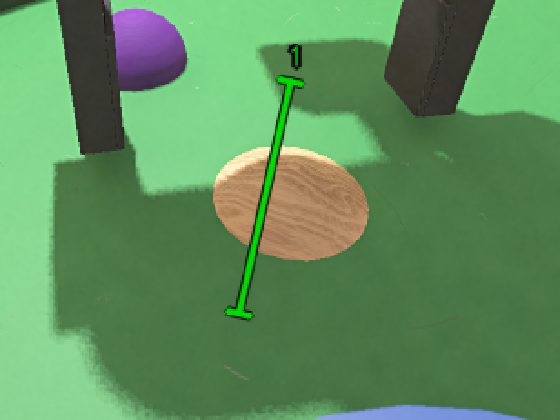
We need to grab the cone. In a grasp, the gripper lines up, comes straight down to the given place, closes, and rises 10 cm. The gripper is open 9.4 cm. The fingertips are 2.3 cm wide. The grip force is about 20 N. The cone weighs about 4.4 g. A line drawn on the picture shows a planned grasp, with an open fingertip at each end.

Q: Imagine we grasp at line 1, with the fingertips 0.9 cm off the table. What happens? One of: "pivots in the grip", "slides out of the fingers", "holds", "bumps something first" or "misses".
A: slides out of the fingers
